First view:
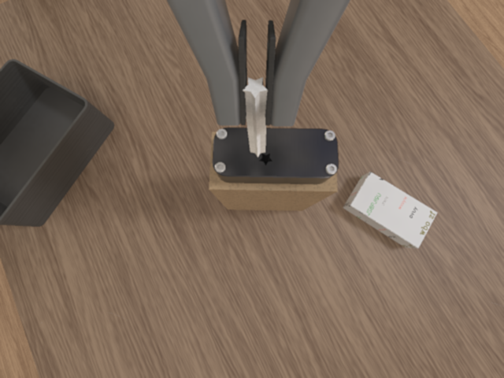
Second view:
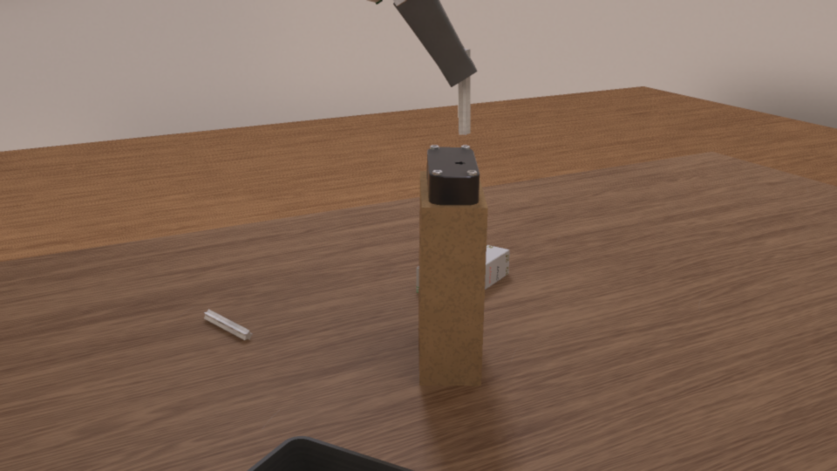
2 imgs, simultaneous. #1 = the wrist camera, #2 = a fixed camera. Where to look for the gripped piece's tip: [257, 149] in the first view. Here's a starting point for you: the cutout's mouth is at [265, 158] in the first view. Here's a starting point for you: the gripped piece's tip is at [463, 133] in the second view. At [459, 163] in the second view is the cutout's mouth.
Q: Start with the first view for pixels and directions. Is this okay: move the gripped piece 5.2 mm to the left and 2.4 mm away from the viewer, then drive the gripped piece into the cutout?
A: Not yet. That move goes the wrong way. Tilt the gripped piece's rear end 2° to the right, pivoting on its lower end. Shift the gripped piece 5.2 mm to the right and 2.4 mm away from the viewer. Then slide it straight in.
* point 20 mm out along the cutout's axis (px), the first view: [267, 147]
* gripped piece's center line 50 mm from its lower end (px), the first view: [255, 96]
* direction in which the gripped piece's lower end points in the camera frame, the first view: [0.04, 0.22, 0.97]
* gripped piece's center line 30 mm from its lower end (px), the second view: [463, 88]
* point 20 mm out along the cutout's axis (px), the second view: [460, 134]
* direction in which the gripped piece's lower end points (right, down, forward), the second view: [0.02, 0.93, 0.36]
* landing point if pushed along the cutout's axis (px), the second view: [463, 165]
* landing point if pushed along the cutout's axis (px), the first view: [257, 161]
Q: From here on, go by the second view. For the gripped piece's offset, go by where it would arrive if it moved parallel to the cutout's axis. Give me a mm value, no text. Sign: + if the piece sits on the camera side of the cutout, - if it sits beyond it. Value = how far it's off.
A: 5.2
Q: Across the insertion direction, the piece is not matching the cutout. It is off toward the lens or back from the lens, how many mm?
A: Toward the lens, 5.2 mm.
